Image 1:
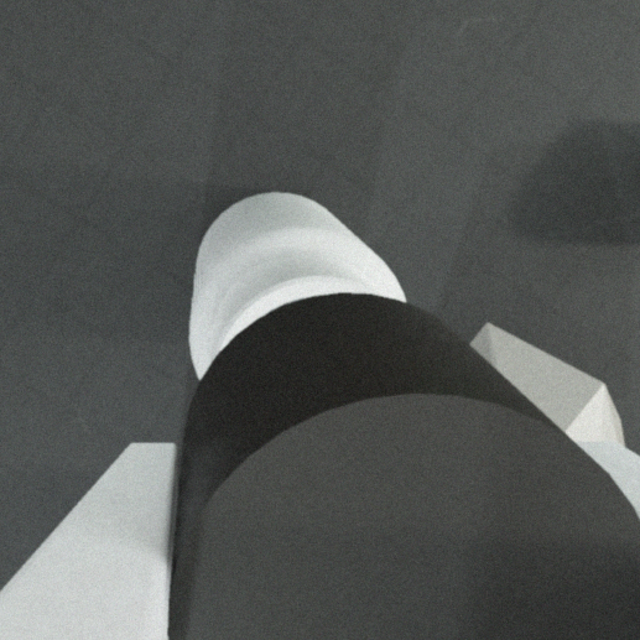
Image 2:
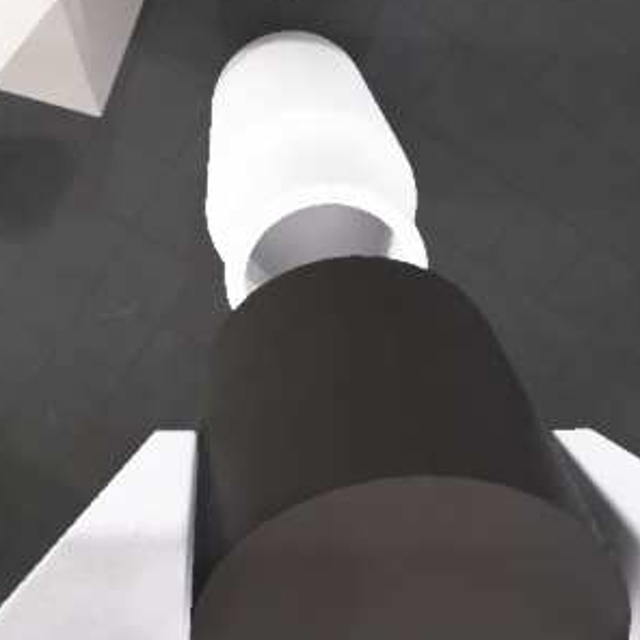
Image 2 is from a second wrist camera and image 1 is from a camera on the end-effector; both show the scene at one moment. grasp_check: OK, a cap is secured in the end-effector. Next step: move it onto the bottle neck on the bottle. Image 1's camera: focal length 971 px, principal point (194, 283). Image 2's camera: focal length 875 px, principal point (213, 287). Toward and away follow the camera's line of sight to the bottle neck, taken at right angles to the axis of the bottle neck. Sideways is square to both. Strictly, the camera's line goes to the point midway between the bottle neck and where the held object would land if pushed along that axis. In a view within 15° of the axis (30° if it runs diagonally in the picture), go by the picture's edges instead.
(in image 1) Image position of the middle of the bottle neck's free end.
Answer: (317, 382)

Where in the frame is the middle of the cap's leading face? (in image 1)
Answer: (344, 449)

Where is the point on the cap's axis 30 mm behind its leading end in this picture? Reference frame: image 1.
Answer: (411, 624)

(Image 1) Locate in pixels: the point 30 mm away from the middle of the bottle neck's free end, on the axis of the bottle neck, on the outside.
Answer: (356, 484)

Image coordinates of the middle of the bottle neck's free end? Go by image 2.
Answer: (326, 280)

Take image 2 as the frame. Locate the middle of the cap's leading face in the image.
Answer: (349, 388)

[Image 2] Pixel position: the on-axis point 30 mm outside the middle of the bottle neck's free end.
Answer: (359, 430)

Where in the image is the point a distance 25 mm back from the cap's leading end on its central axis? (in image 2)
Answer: (392, 582)

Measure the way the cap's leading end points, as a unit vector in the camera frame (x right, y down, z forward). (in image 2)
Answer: [0.02, -0.46, 0.89]

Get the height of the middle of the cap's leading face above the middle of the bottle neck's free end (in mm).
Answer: 22.8 mm

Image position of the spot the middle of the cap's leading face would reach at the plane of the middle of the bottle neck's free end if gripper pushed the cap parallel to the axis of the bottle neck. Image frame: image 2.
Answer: (326, 282)

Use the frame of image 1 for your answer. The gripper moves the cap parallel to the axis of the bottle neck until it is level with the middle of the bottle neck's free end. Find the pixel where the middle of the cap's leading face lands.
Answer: (317, 379)

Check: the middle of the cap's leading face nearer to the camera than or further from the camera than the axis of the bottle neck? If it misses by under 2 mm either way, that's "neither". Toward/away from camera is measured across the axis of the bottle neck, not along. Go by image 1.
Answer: neither
